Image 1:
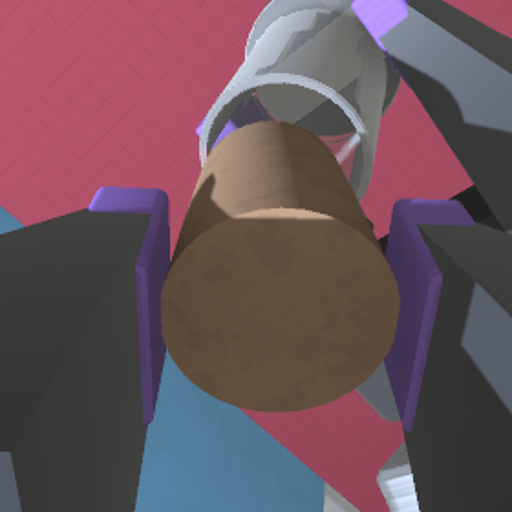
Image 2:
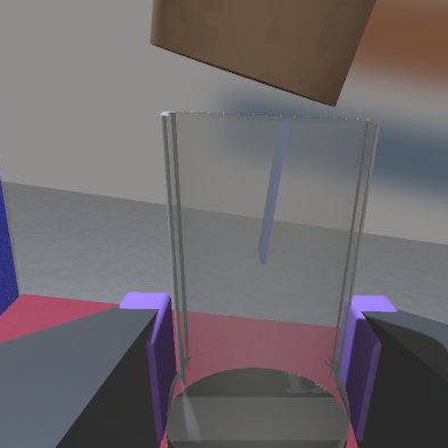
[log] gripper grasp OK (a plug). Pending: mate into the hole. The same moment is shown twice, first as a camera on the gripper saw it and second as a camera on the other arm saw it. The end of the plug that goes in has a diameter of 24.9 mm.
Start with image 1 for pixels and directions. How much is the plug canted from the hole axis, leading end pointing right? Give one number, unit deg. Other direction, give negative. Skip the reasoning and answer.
-9
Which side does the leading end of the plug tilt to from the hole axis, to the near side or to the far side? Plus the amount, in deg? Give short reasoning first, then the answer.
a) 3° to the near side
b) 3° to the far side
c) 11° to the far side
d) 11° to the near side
Leading end at (271, 192)
30 mm back along its center line: (277, 286)
If it were straight, that would be at (224, 308)
The difference has a component of 35.0 px to the near side
At about 6.42 px/mm, that's 35.0 / 6.42 = 5.5 mm
Its back end leans asin(5.5 / 30) = 11° that way, so its leading end points to the far side
=> c
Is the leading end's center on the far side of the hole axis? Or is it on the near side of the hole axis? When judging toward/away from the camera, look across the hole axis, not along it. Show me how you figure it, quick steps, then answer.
Image 1: leading end at (271, 192), hole at (283, 161)
Image 2: leading end at (246, 76), hole at (270, 115)
Let g be the gap along the axis, d the offset away from image 1's camera, and s the offset to the right in image 1
s ≈ 0.0 mm
In image 1 it looks 5.2 mm out along the axis: 0.46 g + 0.89 d = 5.2
In image 2 it looks 4.0 mm out along the axis: 1.0 g = 4.0
Solving: g = 4.0 mm, d = 3.8 mm
=> Far side
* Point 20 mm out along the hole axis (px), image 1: (257, 225)
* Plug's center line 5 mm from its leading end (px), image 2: (257, 27)
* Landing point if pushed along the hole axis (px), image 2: (245, 114)
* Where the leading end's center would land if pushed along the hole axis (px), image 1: (275, 180)
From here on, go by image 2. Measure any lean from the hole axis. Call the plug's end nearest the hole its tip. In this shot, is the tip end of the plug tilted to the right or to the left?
It's tilted to the left.
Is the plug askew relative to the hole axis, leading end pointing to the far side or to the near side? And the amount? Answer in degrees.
Far side, 2°
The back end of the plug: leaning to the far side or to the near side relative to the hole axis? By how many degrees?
Near side, 2°
